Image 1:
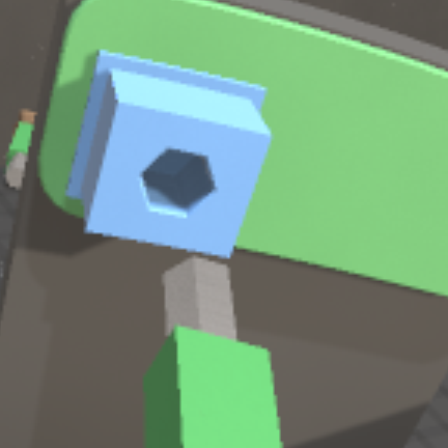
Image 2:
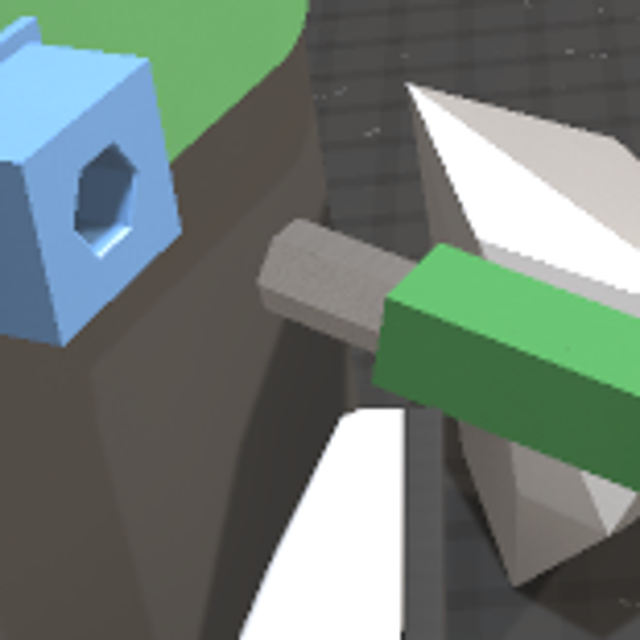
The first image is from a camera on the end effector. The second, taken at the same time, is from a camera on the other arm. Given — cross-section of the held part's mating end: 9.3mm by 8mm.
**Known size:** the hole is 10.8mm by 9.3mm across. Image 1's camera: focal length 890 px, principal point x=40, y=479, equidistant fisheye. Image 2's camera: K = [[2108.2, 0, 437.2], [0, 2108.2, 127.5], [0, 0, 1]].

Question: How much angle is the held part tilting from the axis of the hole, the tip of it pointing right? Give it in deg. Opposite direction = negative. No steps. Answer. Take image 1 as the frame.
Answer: 7
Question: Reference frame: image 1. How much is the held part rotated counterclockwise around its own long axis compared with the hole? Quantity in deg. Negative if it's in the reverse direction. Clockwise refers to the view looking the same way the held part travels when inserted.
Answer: -6
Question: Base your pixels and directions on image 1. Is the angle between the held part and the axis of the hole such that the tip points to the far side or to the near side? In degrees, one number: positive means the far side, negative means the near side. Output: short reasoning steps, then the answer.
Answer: If it were straight, the held part would be seen about 33° from end-on
It's seen about 45° from end-on
Its back end leans 45 - 33 = 12° to the far side, so its tip points to the near side
=> -12
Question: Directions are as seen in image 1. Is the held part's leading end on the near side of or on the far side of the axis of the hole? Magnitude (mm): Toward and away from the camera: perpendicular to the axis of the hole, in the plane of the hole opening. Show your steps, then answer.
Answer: Image 1: tip at x=197, y=281, hole at x=177, y=183
Image 2: tip at x=279, y=262, hole at x=106, y=199
Let g be the gap along the axis, d the offset away from image 1's camera, and s the offset to the right in image 1
s ≈ -1.2 mm
In image 1 it looks 12.5 mm out along the axis: 0.45 g + 0.89 d + 0.01 s = 12.5
In image 2 it looks 17.2 mm out along the axis: 0.83 g + 0.5 d + 0.23 s = 17.2
Solving: g = 18.1 mm, d = 4.9 mm
=> 4.9 mm to the far side
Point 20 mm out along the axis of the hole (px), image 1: x=199, y=254
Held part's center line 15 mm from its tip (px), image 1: x=205, y=372
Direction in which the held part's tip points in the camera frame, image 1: [0.05, -0.84, 0.54]
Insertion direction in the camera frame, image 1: [-0.01, -0.70, 0.71]
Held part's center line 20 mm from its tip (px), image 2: x=467, y=336
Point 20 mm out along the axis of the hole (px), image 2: x=283, y=229
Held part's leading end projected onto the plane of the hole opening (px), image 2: x=123, y=235
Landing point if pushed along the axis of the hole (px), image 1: x=178, y=215
